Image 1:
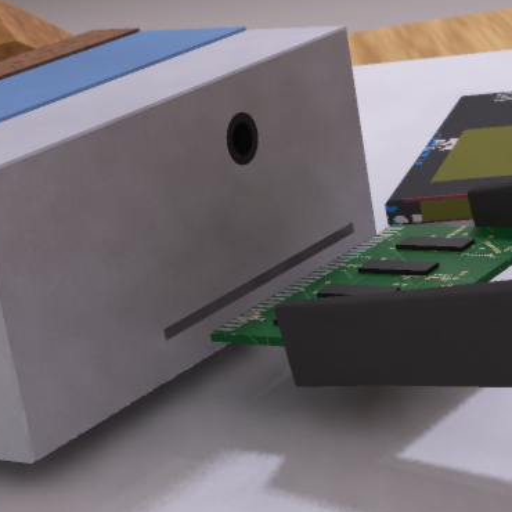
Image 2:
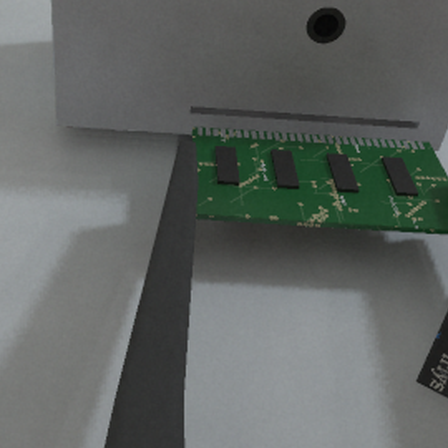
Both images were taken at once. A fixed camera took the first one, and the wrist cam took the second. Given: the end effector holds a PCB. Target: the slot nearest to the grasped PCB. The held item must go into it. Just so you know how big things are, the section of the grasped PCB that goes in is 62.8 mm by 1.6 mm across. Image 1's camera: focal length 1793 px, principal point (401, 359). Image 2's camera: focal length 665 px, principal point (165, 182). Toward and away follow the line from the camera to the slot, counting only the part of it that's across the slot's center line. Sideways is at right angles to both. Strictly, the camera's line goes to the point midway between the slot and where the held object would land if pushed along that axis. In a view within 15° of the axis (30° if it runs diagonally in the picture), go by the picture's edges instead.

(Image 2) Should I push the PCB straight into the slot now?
Yes. It's lined up and straight, so push it straight in.
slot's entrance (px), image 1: (266, 277)
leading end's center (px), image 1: (308, 278)
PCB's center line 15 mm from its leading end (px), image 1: (375, 281)
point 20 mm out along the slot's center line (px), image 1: (354, 281)
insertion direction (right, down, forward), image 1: [-0.85, -0.06, 0.52]
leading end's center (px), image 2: (310, 136)
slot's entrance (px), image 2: (305, 117)
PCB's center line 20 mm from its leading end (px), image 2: (324, 182)
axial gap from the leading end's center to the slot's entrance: 0.010 m
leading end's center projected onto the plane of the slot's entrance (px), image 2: (305, 117)
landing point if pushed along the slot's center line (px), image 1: (266, 276)
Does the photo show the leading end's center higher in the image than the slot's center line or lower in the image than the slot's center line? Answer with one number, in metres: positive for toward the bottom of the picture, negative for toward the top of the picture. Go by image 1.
0.000
